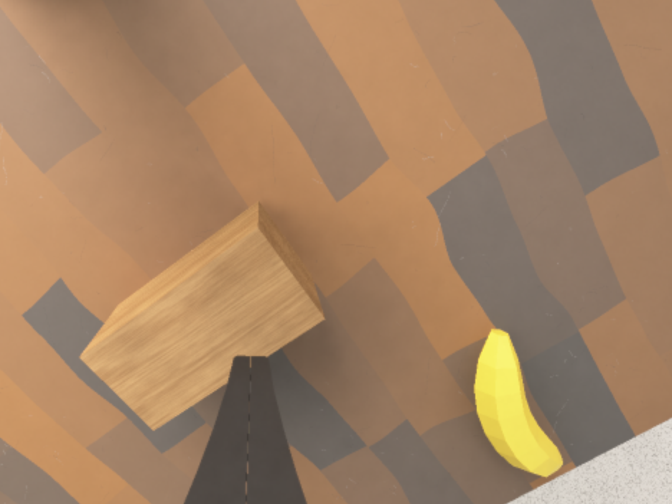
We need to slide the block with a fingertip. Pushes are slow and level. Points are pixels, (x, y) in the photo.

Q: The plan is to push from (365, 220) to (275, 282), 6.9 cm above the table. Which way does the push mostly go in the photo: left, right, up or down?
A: left

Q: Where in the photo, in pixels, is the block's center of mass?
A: (208, 310)

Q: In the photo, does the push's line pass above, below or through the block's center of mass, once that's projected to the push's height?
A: Through it

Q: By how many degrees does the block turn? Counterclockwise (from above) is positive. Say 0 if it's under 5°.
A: 0
